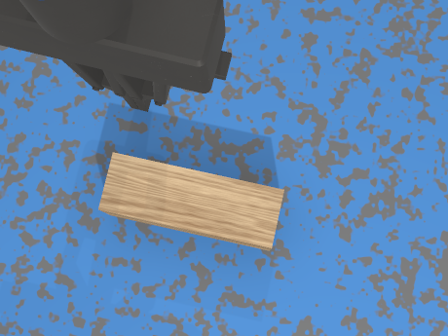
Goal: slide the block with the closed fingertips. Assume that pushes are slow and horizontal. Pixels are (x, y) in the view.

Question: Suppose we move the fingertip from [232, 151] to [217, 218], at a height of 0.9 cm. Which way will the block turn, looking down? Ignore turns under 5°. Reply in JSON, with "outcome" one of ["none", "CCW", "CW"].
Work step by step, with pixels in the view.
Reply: In the view, it goes mostly down.
The center of mass is at [193, 203].
The push's line passes right of the center of mass.
Pushing down, right of the center of mass, turns it clockwise.
Answer: {"outcome": "CW"}
